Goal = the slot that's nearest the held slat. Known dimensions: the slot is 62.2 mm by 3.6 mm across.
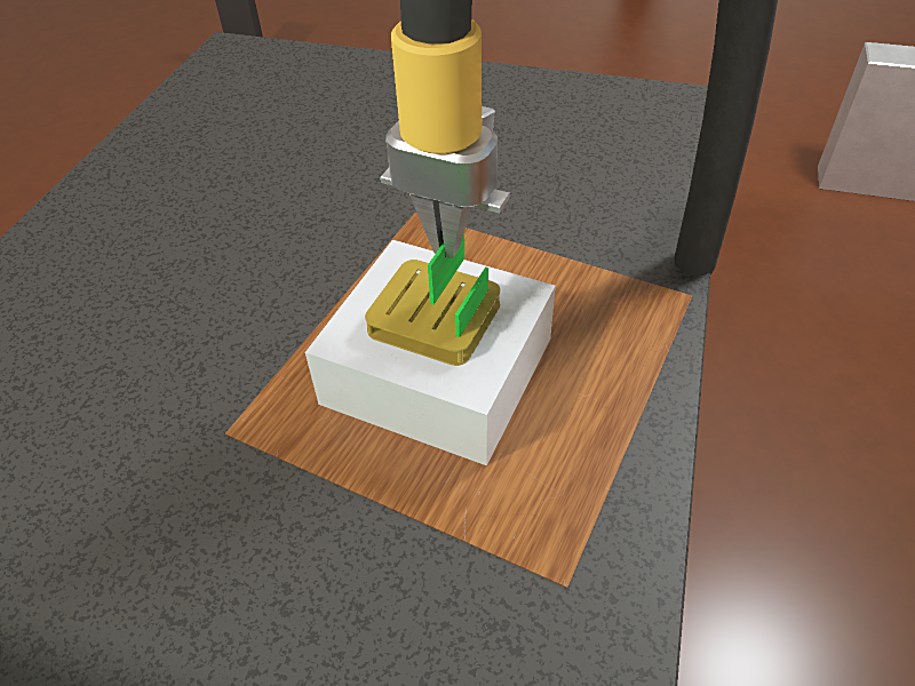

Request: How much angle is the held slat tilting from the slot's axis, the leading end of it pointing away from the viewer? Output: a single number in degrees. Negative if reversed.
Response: 0
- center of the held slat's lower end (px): (448, 280)
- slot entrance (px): (449, 304)
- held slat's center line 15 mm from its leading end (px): (447, 267)
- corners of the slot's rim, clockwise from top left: (462, 281), (466, 282), (435, 329), (431, 328)
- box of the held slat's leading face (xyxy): [430, 257, 465, 305]
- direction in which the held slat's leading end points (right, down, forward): [0.03, 0.67, 0.74]
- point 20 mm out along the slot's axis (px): (448, 287)
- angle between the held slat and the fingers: 0°
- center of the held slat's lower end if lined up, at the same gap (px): (448, 280)
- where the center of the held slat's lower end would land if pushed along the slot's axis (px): (449, 305)
